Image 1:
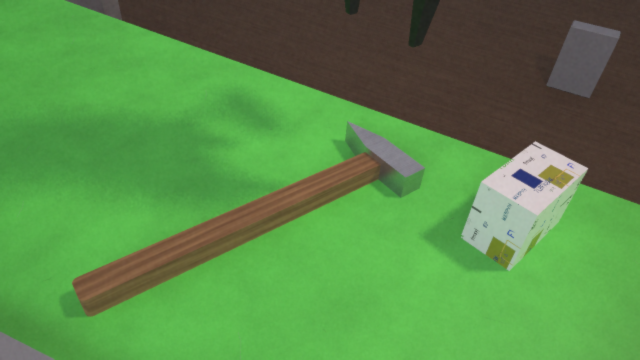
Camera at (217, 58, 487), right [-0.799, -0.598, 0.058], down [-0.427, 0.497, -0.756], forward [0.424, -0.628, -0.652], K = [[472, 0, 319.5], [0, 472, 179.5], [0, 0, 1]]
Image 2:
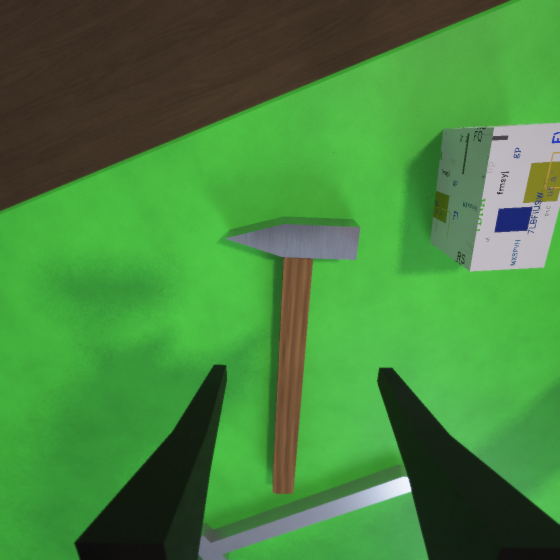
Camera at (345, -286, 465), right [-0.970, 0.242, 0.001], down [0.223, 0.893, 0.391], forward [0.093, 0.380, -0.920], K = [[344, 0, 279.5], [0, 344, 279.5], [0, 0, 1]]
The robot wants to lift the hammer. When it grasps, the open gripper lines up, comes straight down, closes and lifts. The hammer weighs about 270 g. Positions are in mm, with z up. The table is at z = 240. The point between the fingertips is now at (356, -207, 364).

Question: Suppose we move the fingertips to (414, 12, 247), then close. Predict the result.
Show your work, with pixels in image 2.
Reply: Open fingertips: (255, 489) and (314, 489)
Their height above the table: 7 mm
Way in: clear.
Between the pads: nothing. They close 3 mm to the side of it.
Answer: The fingers miss it, and close on air.

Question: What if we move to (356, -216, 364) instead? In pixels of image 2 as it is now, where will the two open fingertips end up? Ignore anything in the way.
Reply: (218, 349) and (374, 352)

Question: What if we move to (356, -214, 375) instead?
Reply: (215, 377) and (384, 380)

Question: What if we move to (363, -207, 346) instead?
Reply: (217, 347) and (350, 349)

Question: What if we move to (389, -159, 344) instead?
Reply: (197, 437) and (312, 439)

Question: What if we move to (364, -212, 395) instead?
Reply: (178, 433) and (378, 436)

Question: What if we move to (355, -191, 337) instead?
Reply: (247, 359) and (369, 361)

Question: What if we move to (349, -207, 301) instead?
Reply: (255, 293) and (359, 295)
